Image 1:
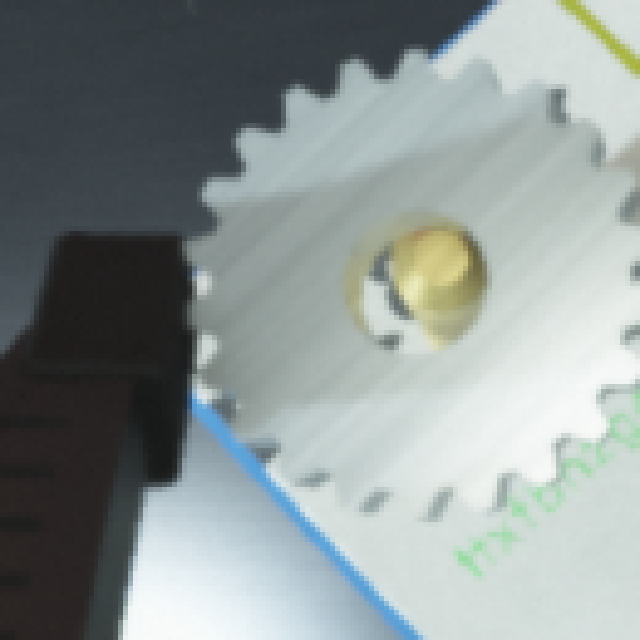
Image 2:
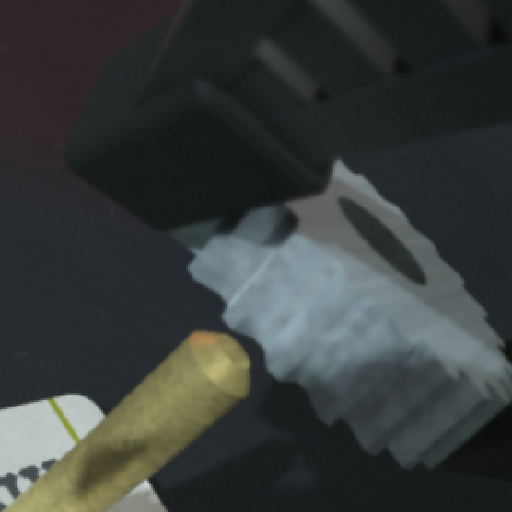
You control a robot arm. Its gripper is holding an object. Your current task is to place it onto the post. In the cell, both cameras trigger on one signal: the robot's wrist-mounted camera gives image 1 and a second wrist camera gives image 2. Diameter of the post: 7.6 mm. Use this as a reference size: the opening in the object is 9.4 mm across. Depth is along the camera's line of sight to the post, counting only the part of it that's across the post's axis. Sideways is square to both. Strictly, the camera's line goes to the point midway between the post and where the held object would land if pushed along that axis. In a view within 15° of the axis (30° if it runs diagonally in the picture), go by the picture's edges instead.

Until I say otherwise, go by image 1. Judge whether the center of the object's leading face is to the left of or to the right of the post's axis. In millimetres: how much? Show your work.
Leading end at [432, 296], post at [440, 257]
Gap along the axis ≈ 9.8 mm
Pushed straight on, it lands at [440, 313]
Its miss has a component of 0.5 px to the left
Scale that way ≈ 13.8 px/mm
Offset = 0.5 / 13.8 = 0.0 mm
=> 0.0 mm
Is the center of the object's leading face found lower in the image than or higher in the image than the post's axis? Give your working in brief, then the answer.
Leading end at [432, 296], post at [440, 257]
Gap along the axis ≈ 9.8 mm
Pushed straight on, it lands at [440, 313]
Its miss has a component of 55.9 px toward the bottom of the picture
Scale that way ≈ 13.43 px/mm
Offset = 55.9 / 13.43 = 4.2 mm
=> Lower
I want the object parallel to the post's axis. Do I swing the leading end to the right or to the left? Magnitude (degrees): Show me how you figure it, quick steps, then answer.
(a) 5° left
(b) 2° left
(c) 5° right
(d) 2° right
Leading end at [432, 296]
10 mm back along its center line: [410, 277]
If it were straight, that would be at [422, 276]
The difference has a component of 12.4 px to the left
At about 15.95 px/mm, that's 12.4 / 15.95 = 0.8 mm
Its tail end leans asin(0.8 / 10) = 5° that way, so its leading end points to the right
=> a
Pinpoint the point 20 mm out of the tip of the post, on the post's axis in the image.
[422, 211]
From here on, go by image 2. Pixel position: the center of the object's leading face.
[321, 308]
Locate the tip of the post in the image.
[234, 351]
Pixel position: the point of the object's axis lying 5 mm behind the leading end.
[361, 264]
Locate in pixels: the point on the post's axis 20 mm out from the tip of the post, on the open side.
[392, 194]
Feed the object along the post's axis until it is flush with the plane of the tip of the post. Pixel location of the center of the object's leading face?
[240, 382]
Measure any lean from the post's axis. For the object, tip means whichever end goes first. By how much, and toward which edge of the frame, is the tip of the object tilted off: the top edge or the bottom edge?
3° toward the bottom edge
